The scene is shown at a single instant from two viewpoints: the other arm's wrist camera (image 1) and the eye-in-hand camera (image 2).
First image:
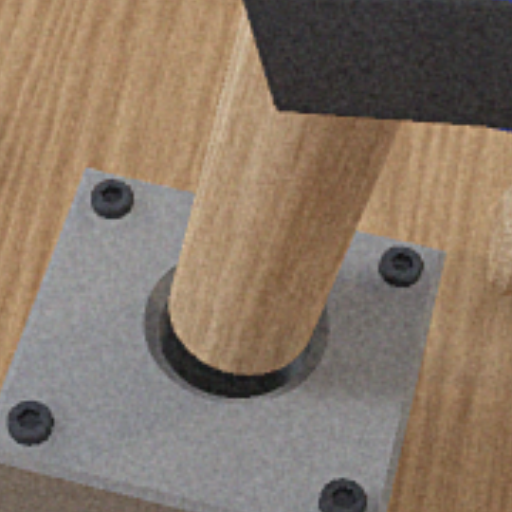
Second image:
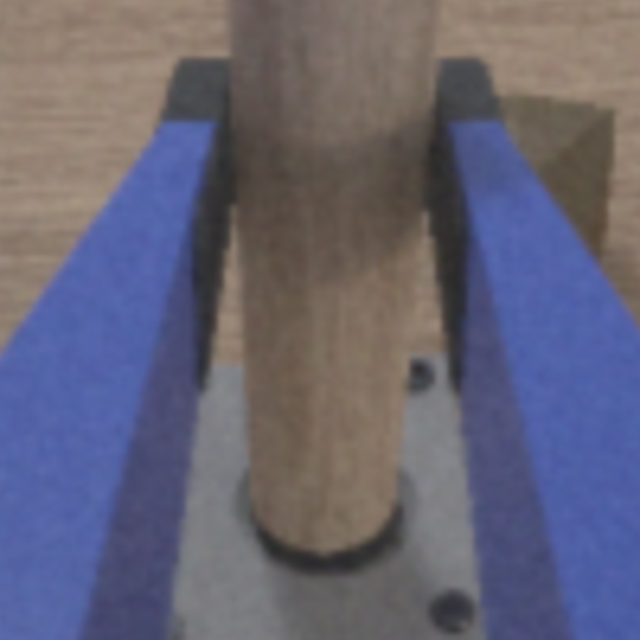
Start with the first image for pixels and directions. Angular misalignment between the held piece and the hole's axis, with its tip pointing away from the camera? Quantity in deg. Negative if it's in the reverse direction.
1
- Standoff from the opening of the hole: 2.1 mm
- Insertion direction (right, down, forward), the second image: [0.01, 0.84, 0.54]
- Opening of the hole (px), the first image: (236, 323)
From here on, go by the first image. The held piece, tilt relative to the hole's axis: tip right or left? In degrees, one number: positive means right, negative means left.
-7
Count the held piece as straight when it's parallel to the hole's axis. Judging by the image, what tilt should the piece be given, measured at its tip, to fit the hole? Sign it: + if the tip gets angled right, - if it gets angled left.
7°
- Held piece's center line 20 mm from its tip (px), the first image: (268, 231)
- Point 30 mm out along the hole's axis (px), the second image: (327, 353)
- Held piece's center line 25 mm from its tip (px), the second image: (325, 392)
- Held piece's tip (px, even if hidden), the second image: (322, 496)
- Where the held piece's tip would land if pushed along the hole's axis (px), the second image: (322, 505)
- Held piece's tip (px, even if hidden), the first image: (239, 318)
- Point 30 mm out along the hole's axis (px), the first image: (250, 180)
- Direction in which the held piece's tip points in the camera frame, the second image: [0.00, 0.77, 0.64]
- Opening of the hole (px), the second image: (326, 503)
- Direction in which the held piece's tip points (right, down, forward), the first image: [-0.13, 0.45, 0.88]
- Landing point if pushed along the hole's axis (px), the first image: (238, 327)
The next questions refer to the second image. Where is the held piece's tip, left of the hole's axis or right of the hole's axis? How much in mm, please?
0.4 mm left
